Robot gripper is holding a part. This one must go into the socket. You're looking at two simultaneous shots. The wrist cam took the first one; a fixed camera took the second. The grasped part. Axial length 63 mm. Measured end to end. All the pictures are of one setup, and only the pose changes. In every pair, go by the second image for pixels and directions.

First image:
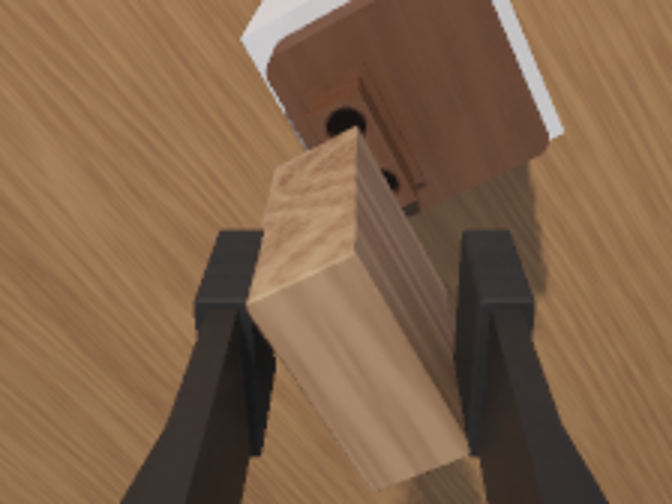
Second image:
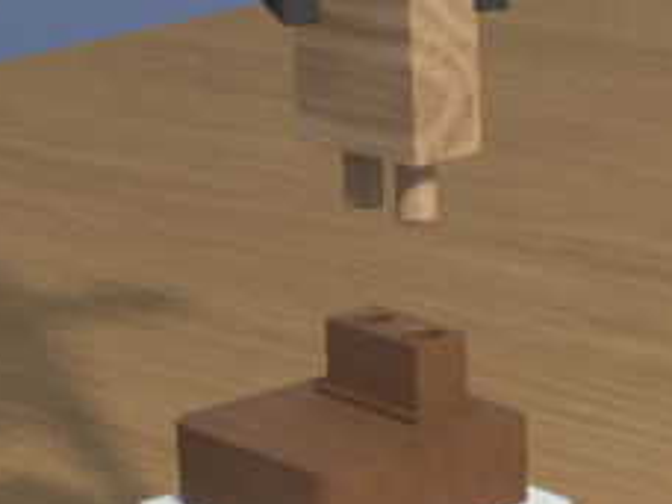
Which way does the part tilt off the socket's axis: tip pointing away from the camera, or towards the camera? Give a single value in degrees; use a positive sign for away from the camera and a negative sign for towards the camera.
0.0

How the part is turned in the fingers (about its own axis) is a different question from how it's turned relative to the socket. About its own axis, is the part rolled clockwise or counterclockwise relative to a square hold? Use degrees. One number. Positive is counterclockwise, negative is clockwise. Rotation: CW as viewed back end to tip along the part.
27.7
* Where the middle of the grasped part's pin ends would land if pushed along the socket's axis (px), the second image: [394, 324]

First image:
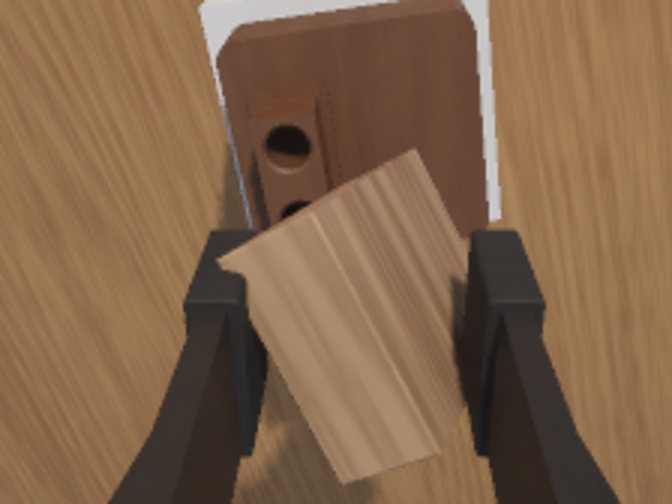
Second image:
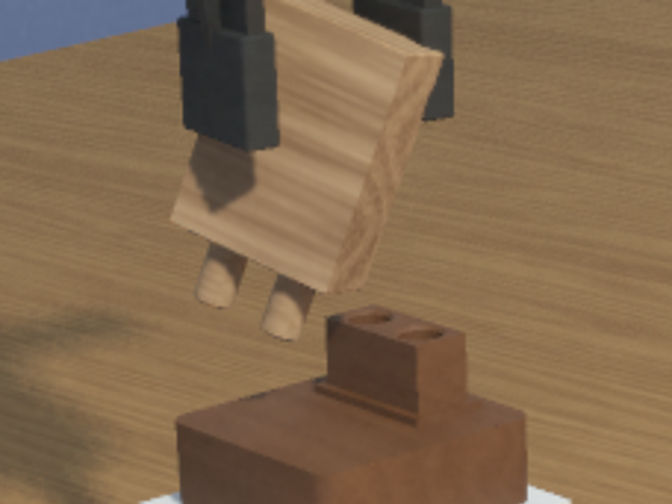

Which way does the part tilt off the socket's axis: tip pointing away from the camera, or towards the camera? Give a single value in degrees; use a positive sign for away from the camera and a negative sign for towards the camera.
-1.5

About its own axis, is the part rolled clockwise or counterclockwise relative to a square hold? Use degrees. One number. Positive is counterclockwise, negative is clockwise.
29.3
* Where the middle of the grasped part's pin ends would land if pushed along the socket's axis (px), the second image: [246, 341]

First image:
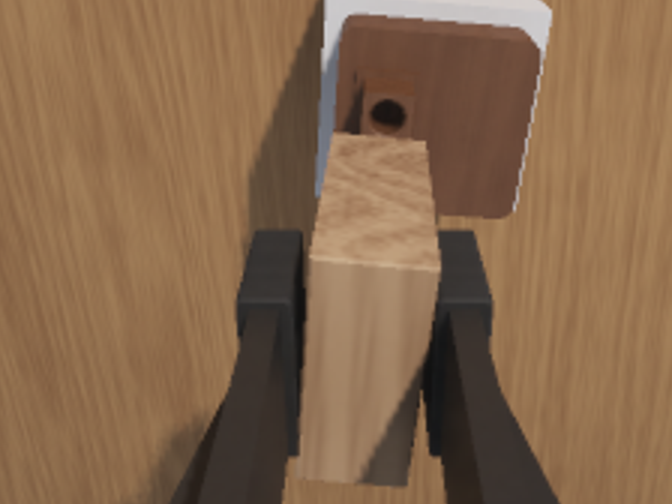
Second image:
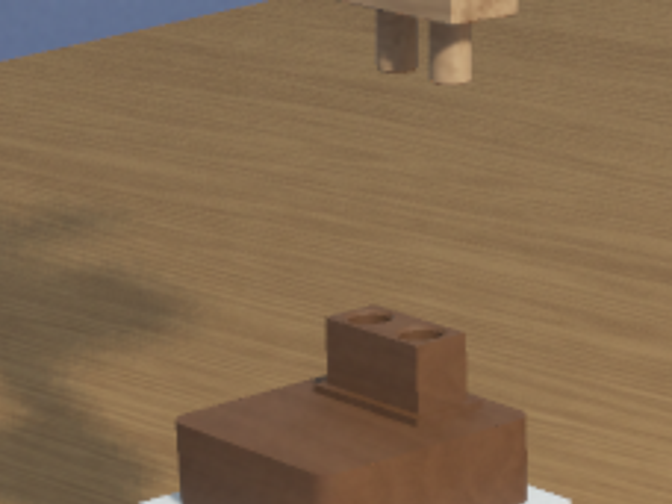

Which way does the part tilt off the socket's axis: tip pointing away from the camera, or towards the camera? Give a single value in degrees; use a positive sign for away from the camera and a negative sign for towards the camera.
-0.7

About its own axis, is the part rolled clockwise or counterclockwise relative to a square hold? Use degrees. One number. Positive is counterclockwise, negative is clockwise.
-5.2
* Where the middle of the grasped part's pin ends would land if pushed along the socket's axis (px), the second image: [431, 326]

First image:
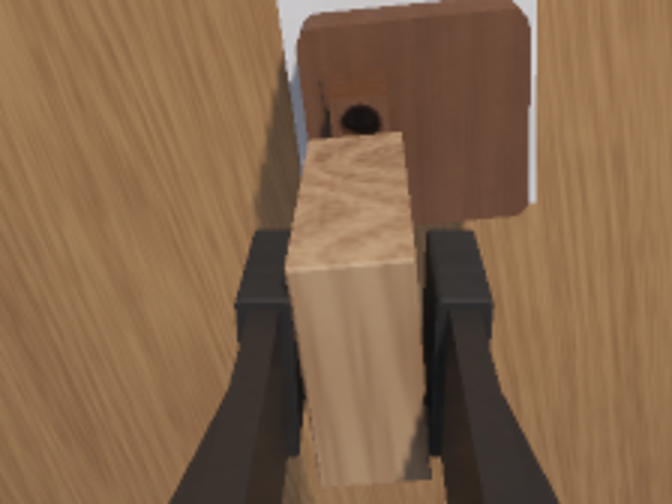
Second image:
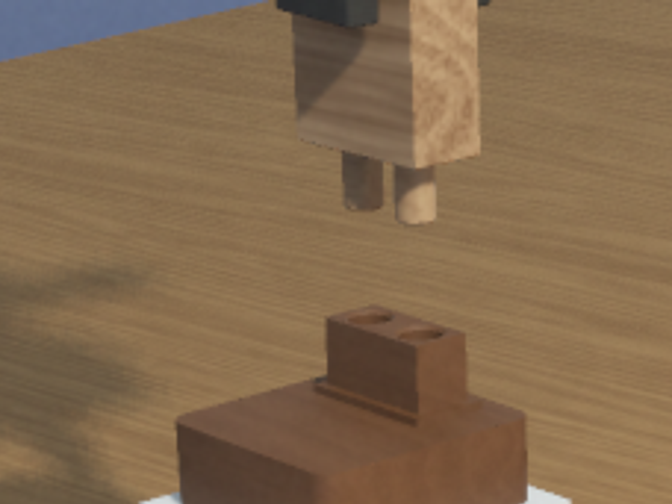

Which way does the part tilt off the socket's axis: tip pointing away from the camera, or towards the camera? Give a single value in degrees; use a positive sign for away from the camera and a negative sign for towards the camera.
-0.1

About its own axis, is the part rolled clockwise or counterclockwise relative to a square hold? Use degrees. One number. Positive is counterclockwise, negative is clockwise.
5.5
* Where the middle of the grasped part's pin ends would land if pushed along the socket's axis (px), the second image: [393, 325]

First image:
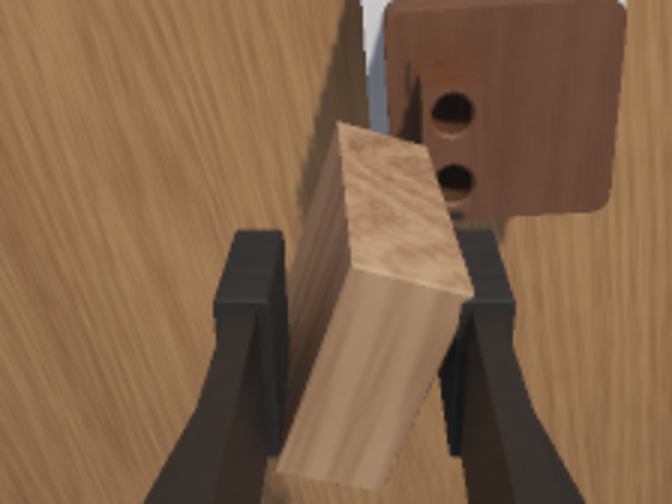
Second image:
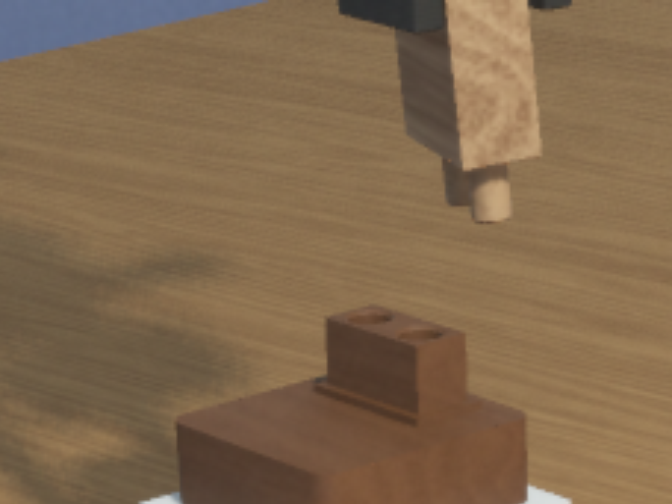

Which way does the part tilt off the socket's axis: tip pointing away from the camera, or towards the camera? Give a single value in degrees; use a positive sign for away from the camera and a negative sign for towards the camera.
0.2

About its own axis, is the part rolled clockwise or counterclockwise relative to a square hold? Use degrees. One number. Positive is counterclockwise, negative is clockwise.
-18.2
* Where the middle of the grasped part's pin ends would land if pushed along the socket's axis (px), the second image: [481, 301]
